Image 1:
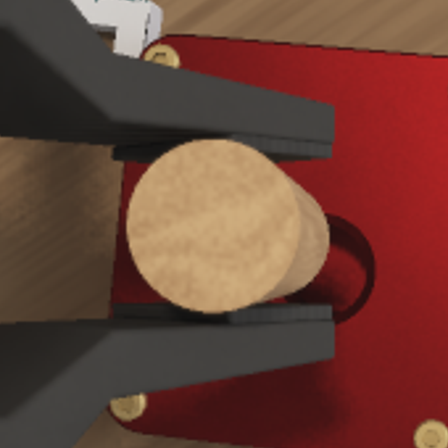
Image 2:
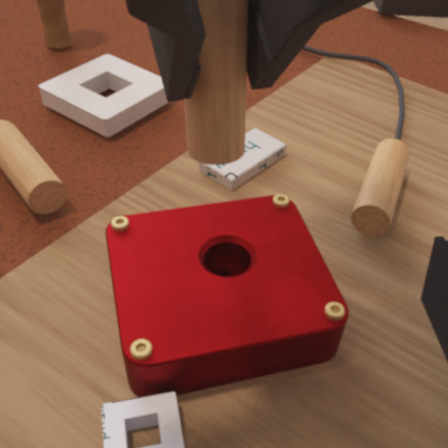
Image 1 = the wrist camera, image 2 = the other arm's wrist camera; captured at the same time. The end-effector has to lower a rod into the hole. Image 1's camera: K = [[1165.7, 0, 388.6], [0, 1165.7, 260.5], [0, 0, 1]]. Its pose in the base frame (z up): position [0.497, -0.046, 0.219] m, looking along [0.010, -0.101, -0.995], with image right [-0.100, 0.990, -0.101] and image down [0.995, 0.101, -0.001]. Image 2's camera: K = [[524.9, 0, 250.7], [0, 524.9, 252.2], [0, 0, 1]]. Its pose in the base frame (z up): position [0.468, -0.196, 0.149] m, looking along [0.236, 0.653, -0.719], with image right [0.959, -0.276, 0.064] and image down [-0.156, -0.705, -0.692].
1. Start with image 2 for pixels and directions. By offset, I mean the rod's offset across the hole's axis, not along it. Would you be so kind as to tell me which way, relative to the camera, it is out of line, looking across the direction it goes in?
Toward the camera

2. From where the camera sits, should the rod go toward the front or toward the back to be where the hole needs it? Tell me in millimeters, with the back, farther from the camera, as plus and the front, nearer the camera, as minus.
+1.2 mm
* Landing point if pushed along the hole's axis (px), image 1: (321, 243)
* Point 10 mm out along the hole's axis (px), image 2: (228, 234)
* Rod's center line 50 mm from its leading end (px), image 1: (215, 226)
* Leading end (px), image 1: (270, 238)
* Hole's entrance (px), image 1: (318, 270)

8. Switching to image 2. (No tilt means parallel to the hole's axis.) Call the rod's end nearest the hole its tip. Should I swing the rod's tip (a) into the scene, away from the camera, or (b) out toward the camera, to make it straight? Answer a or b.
a
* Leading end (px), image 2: (216, 149)
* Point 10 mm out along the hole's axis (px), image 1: (309, 270)
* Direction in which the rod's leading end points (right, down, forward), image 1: [0.00, 0.00, 1.00]
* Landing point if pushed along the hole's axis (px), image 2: (214, 257)
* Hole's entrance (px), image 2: (227, 255)
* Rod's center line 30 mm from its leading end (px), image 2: (214, 39)

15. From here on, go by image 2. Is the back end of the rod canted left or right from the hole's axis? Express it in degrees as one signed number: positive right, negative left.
-2

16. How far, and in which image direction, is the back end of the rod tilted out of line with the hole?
2° to the left

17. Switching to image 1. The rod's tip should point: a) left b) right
b

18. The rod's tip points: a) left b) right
a
